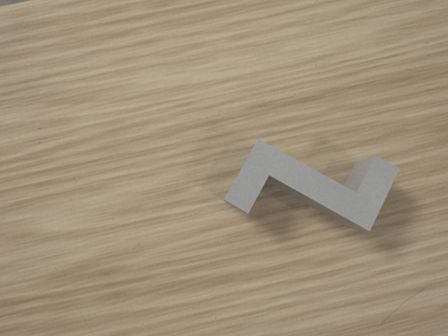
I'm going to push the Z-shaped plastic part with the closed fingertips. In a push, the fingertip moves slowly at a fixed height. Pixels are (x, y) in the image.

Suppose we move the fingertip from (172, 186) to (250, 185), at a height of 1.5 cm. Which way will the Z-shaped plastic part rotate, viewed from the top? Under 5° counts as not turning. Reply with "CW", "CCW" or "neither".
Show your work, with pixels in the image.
In the image, it goes mostly right.
The center of mass is at (306, 185).
The push's line passes through the center of mass.
Pushing right, through the center of mass, slides it with almost no turn.
Answer: neither
